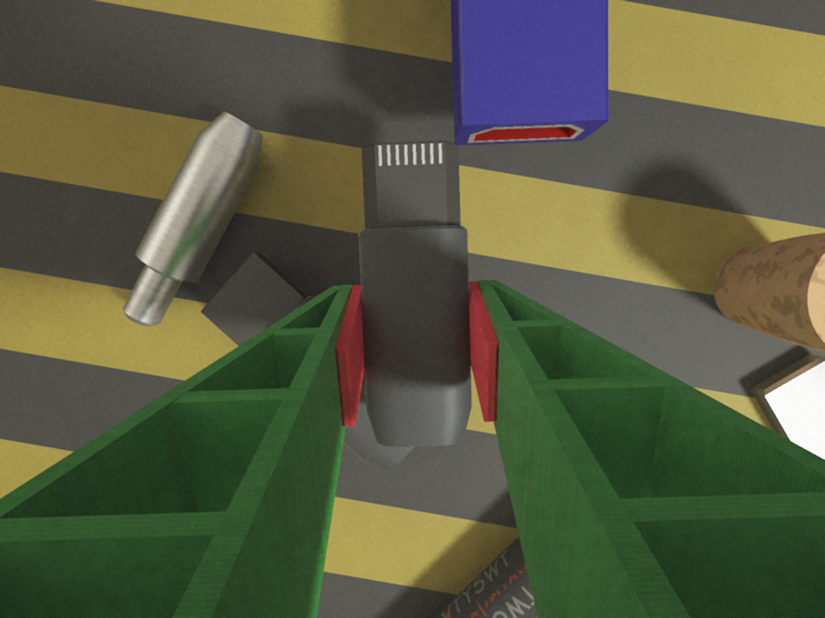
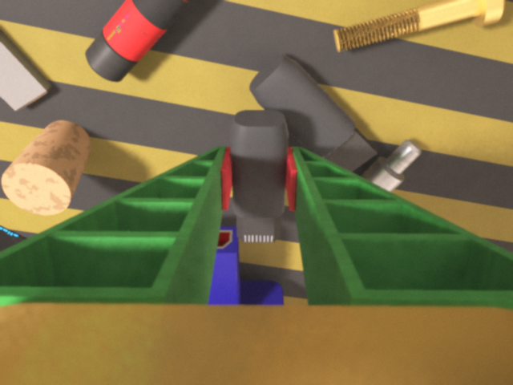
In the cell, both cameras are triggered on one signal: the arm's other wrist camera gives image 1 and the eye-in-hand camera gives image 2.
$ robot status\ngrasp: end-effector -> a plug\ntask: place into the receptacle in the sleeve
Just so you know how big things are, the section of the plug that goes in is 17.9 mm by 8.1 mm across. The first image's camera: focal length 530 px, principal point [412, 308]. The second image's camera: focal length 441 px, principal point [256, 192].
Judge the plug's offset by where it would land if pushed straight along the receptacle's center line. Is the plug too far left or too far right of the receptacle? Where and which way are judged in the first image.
left
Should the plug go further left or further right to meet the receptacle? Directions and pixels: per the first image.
right
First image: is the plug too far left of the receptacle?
yes
